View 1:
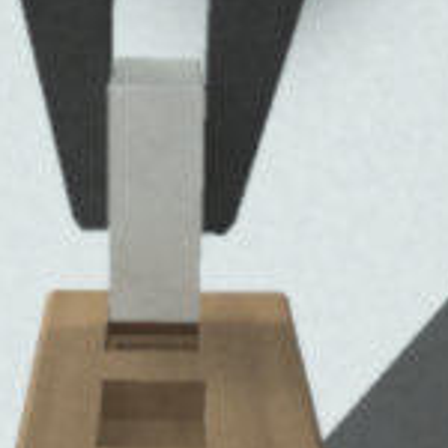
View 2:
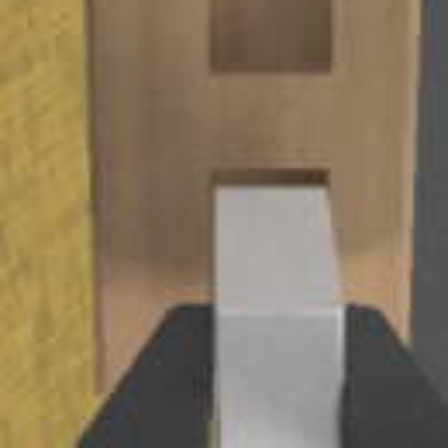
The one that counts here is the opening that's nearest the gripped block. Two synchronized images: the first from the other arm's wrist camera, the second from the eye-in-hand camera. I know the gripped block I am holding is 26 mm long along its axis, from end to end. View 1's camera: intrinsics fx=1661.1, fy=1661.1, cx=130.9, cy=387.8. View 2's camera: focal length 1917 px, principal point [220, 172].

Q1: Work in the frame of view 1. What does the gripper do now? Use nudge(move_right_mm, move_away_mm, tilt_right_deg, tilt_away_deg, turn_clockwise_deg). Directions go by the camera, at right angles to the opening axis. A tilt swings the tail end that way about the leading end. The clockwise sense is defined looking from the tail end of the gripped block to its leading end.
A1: nudge(0.0, 0.0, 0, 0, 0)
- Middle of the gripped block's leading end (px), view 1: [154, 299]
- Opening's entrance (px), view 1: [154, 324]
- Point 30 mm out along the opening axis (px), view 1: [156, 60]
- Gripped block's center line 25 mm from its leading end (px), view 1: [156, 79]
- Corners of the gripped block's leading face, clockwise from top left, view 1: [116, 277], [192, 278], [195, 323], [112, 322]
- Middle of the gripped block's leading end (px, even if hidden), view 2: [269, 276]
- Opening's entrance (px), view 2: [269, 263]
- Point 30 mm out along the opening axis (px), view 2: [279, 419]
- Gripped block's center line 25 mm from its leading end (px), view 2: [278, 406]
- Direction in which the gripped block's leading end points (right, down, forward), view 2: [0.00, -0.36, 0.93]
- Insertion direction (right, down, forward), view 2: [0.00, -0.36, 0.93]
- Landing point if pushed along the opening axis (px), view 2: [268, 263]
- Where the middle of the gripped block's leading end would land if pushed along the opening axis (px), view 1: [154, 324]
